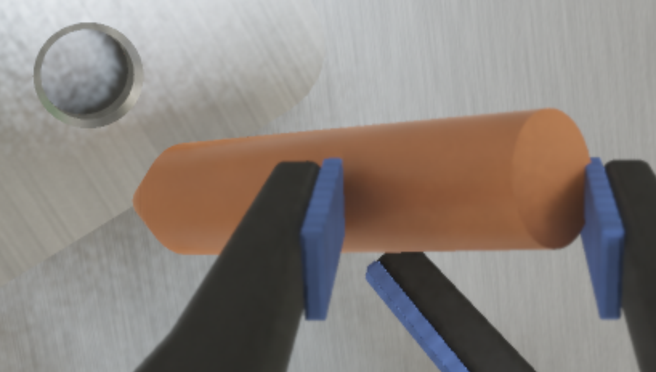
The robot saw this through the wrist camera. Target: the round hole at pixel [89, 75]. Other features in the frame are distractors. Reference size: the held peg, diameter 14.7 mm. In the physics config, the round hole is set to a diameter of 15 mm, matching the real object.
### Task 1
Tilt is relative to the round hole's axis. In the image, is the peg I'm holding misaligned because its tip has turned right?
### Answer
No

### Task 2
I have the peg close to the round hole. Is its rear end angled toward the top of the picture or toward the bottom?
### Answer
Top

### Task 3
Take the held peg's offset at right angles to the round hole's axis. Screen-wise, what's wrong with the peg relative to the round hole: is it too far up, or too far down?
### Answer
It's too far down on the screen.

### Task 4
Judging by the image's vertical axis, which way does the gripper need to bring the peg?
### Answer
Up
